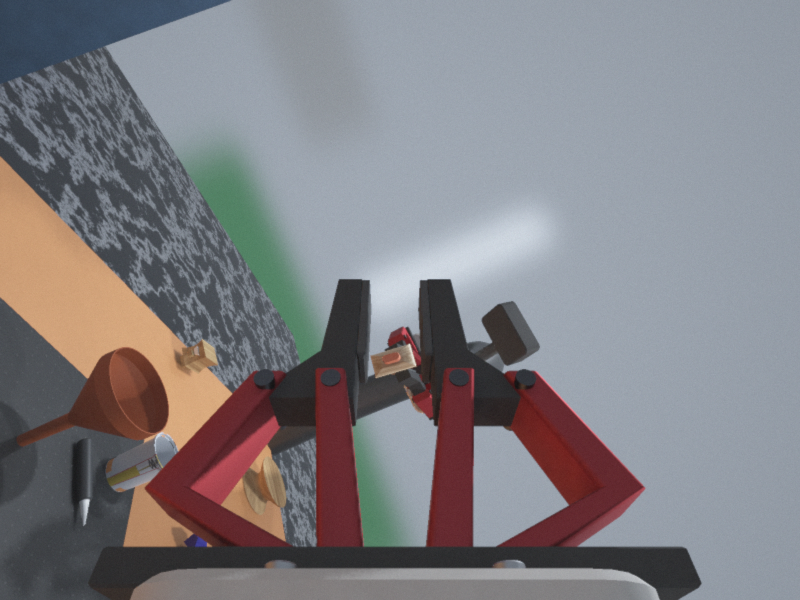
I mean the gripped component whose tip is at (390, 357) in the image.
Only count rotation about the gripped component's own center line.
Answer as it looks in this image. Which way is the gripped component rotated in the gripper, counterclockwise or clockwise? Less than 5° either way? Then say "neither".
clockwise
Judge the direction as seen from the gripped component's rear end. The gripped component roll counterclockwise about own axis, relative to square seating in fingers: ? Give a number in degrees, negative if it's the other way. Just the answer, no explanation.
8.5
